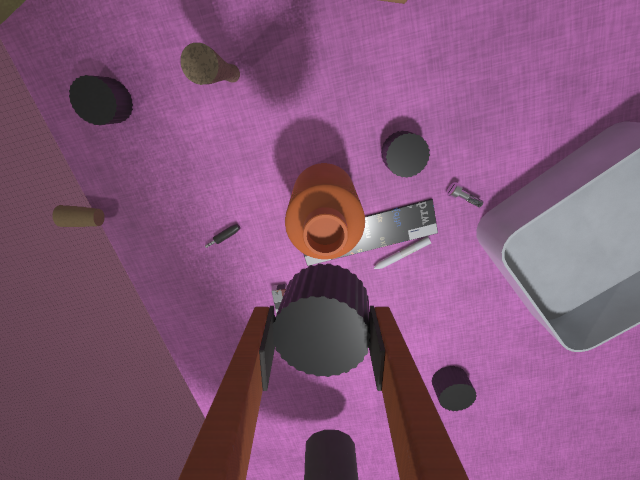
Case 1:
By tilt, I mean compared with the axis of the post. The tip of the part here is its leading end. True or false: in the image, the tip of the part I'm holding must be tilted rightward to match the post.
False
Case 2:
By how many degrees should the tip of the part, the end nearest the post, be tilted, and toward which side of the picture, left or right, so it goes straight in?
6° to the left
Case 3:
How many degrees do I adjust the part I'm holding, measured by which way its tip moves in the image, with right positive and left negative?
-6°
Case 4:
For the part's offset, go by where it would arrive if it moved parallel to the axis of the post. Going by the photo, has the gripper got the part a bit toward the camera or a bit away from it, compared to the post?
A bit toward the camera, 3 mm.
